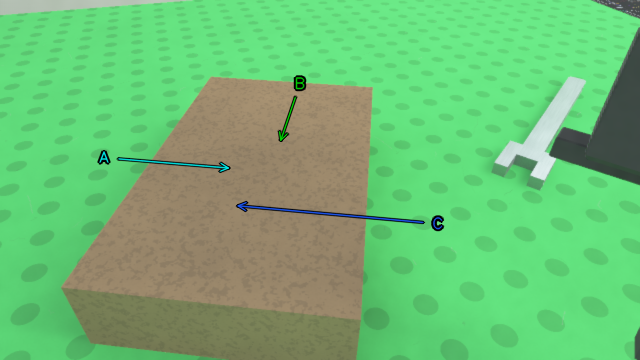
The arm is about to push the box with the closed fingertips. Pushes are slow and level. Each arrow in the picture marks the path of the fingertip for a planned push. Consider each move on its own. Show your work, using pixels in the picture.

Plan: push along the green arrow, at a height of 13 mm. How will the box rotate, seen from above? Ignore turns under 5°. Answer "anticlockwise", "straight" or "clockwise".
Center of mass: (263, 186)
Path: (295, 97) to (280, 140)
Looking along the push, its line passes 1 mm right of the center of mass.
That leaves almost no lever to turn it.
Answer: straight

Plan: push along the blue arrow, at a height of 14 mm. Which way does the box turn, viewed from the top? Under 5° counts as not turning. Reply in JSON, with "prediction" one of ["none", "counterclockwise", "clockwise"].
Center of mass: (263, 186)
Path: (423, 222) to (238, 205)
Looking along the push, its line passes 13 mm left of the center of mass.
Pushing on the left turns it clockwise.
Answer: {"prediction": "clockwise"}
